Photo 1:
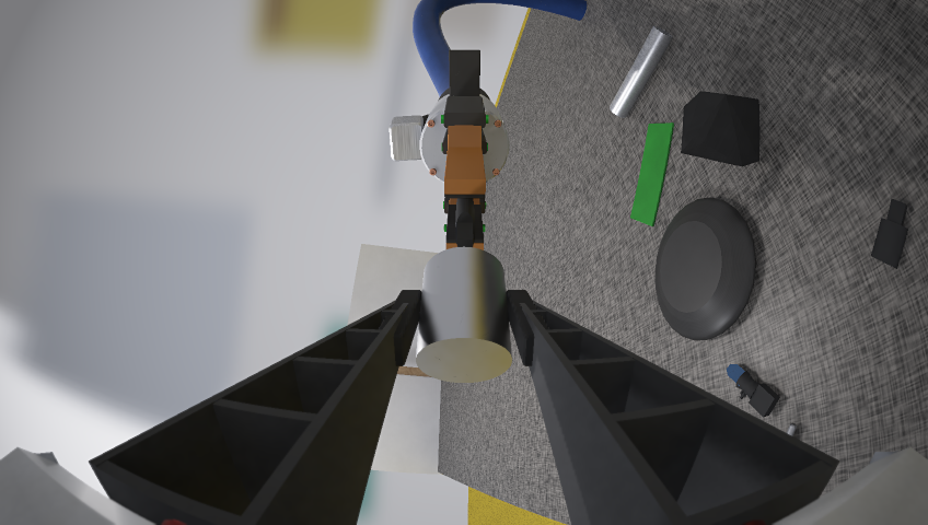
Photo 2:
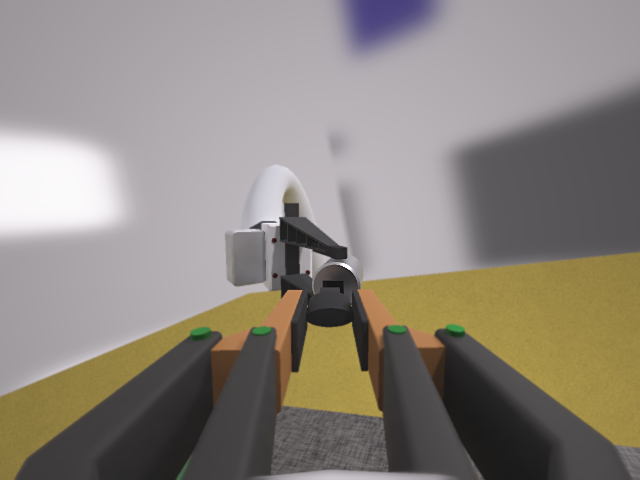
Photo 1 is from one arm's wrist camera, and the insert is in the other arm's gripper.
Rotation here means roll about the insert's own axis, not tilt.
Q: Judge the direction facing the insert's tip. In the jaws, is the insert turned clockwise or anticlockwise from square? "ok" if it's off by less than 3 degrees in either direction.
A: ok
